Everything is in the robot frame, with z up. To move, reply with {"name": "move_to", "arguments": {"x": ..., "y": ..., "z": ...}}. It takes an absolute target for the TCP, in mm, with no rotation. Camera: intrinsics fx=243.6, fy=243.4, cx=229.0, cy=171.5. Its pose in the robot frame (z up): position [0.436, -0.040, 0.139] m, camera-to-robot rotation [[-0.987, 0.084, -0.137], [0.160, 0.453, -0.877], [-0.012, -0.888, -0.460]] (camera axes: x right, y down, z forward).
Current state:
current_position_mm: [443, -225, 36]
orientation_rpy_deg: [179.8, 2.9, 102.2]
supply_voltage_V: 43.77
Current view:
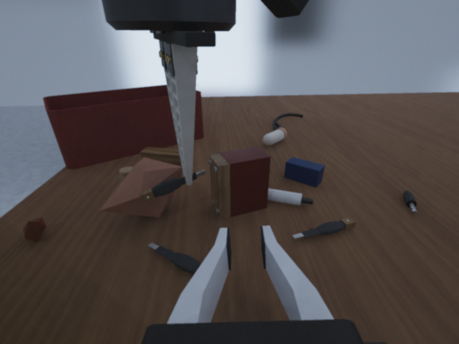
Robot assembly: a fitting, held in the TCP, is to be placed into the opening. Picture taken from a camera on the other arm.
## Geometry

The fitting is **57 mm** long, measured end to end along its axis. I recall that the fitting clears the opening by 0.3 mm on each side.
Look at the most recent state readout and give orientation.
[179.8, 2.9, 102.2]
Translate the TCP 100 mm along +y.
{"name": "move_to", "arguments": {"x": 443, "y": -125, "z": 36}}
